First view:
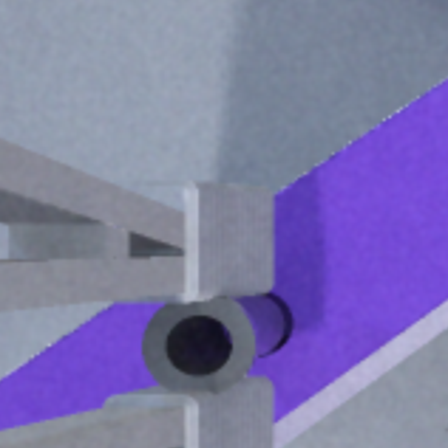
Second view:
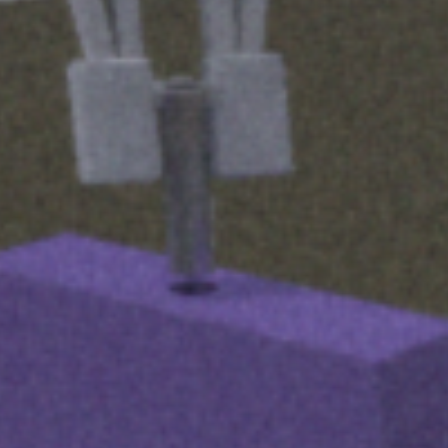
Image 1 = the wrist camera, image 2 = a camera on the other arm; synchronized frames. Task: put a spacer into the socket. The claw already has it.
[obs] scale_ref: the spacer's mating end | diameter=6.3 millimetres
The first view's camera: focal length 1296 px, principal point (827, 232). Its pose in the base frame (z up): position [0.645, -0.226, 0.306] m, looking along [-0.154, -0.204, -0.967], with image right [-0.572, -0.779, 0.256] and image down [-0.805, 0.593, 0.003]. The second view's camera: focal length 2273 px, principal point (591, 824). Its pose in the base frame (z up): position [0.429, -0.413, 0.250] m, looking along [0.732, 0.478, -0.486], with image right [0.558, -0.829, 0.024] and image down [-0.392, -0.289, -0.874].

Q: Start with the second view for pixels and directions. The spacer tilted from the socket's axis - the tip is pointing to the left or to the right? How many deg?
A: 0°
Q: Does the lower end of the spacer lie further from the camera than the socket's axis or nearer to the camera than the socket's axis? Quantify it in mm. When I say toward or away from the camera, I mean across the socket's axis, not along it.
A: 0 mm
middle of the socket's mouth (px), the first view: (256, 323)
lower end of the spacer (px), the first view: (250, 325)
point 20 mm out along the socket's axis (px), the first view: (217, 340)
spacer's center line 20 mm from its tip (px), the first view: (209, 341)
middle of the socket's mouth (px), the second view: (193, 287)
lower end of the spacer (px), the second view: (191, 270)
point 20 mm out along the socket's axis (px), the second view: (183, 135)
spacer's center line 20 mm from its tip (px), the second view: (182, 116)
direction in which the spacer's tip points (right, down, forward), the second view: [-0.03, 0.87, 0.48]
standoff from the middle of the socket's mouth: 2 mm
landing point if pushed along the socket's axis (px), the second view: (192, 287)
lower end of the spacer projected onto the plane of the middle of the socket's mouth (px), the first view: (254, 323)
